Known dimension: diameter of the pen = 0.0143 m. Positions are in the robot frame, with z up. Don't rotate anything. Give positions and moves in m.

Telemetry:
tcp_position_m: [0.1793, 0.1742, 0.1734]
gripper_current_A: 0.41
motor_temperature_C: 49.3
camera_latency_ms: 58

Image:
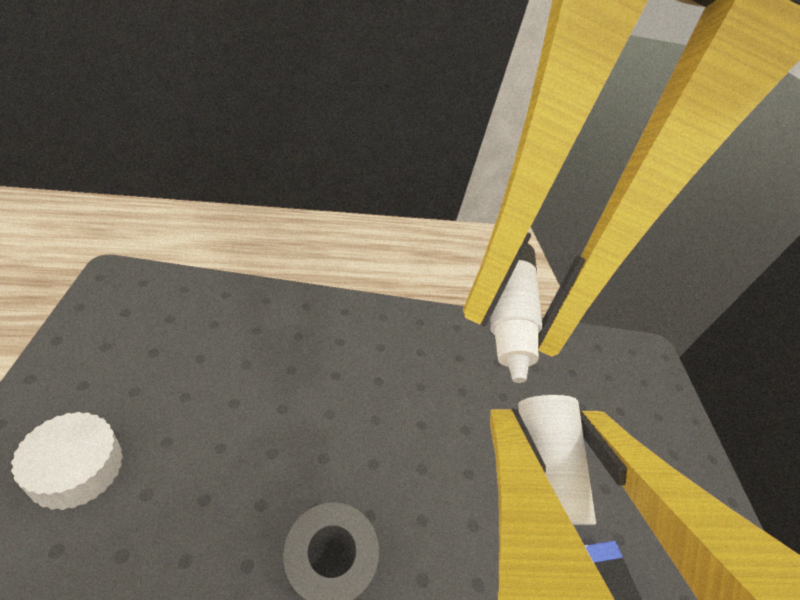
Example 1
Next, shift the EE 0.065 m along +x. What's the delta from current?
[0.0650, 0.0000, 0.0000]
